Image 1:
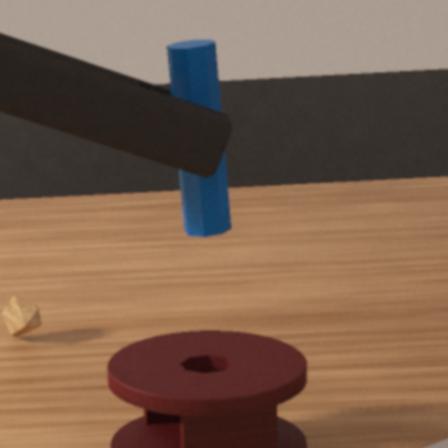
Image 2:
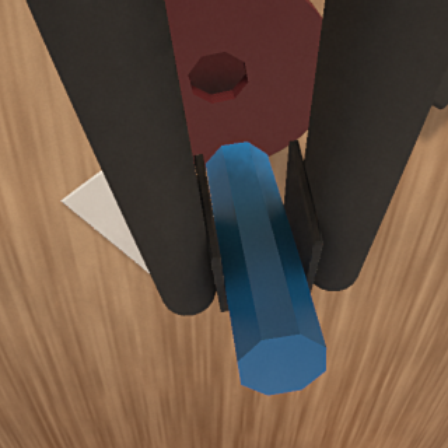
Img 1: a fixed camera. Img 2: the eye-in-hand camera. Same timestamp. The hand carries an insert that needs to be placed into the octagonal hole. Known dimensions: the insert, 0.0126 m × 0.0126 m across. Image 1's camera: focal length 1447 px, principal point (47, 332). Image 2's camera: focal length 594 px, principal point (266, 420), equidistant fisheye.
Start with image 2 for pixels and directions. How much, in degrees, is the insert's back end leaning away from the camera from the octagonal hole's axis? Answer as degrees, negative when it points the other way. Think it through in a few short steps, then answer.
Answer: Tip at (237, 169)
50 mm back along its center line: (279, 350)
If it were straight, that would be at (282, 365)
The difference has a component of 14.4 px toward the camera
At about 3.9 px/mm, that's 14.4 / 3.9 = 3.7 mm
Its back end leans asin(3.7 / 50) = 4° that way, so its tip points away from the camera
Final answer: -4
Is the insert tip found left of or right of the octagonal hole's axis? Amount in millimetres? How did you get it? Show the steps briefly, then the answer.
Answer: Tip at (237, 169), octagonal hole at (218, 78)
Gap along the axis ≈ 40.7 mm
Pushed straight in, it lands at (217, 82)
Its miss has a component of 2.4 px left
Scale that way ≈ 3.95 px/mm
Offset = 2.4 / 3.95 = 0.6 mm
Final answer: Left, 0.6 mm
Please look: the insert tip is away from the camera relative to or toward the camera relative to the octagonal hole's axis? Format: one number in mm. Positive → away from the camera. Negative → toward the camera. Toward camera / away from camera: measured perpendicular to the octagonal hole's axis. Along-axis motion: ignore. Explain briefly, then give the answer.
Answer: Image 2: tip at (237, 169), octagonal hole at (218, 78)
Image 1: tip at (207, 230), octagonal hole at (206, 364)
Let g be the gap along the axis, d the offset away from image 2's camera, and s the offset to the right in image 2
s ≈ -0.6 mm
In image 2 it looks 19.5 mm out along the axis: 0.46 g + 0.89 d = 19.5
In image 1 it looks 38.1 mm out along the axis: 0.94 g + 0.11 d + 0.33 s = 38.1
Solving: g = 40.6 mm, d = 0.9 mm
Final answer: +0.9
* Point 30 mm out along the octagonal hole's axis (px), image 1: (204, 266)
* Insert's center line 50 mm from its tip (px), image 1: (191, 54)
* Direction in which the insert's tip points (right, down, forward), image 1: [0.12, 0.93, 0.34]
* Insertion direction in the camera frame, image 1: [0.05, 0.94, 0.32]
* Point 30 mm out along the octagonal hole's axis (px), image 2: (233, 137)
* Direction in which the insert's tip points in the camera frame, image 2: [-0.15, -0.82, 0.56]
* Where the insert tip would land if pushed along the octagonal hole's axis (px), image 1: (210, 364)
